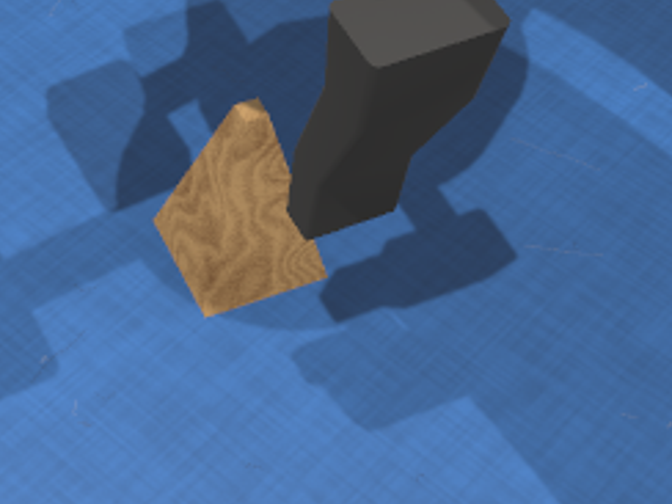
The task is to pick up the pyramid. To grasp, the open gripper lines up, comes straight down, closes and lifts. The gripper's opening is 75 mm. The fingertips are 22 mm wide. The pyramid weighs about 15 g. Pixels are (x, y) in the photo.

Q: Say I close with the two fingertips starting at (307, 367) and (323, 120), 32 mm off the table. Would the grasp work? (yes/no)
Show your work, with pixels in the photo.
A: Way in: clear.
The fingers overlap it by 11 mm from their tips.
They only catch its edge, so the first finger pushes it aside.
Answer: no
